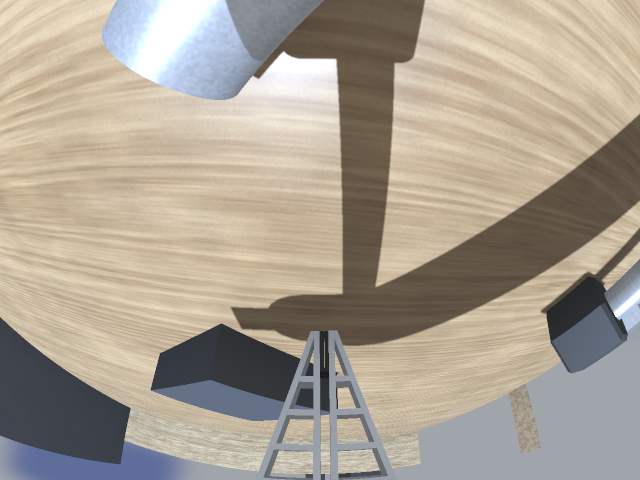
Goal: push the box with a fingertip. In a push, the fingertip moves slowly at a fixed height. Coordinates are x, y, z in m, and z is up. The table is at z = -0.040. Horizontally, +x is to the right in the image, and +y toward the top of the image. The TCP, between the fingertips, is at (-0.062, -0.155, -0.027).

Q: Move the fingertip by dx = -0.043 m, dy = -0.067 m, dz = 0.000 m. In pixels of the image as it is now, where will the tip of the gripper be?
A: (260, 374)

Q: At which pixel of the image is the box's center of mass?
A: (240, 386)

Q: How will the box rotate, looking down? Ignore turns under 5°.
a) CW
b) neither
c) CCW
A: b

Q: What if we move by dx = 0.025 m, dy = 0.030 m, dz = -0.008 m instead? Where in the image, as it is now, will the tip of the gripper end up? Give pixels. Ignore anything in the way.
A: (382, 284)

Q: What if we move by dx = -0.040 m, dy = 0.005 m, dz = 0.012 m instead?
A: (237, 352)

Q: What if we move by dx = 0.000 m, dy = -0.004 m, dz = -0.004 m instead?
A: (324, 332)

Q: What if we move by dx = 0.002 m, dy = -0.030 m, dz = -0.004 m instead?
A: (326, 351)

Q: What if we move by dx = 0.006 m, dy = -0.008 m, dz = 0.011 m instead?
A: (335, 361)
